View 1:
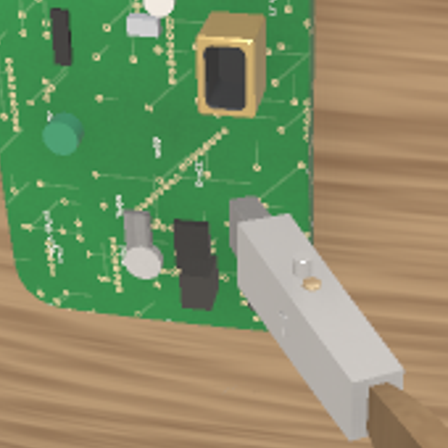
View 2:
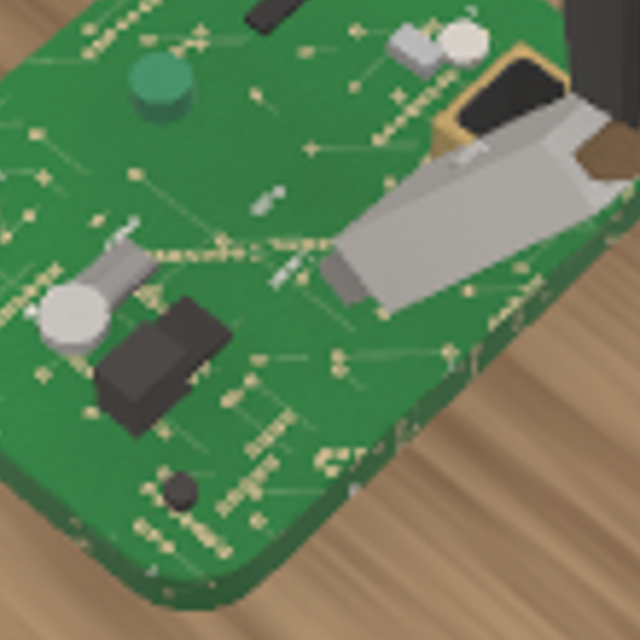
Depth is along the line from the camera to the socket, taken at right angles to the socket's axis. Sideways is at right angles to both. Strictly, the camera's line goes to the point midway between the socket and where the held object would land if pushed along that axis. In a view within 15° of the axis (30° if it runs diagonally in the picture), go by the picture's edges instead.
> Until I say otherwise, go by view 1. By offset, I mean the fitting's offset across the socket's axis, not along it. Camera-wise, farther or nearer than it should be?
Farther
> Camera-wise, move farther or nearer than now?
Nearer
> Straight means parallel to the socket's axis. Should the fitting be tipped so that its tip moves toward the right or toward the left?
Its tip should move toward the right.
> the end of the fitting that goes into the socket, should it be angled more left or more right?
right
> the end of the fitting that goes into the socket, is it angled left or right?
left
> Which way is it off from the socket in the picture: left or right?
Right
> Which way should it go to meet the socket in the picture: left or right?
Left
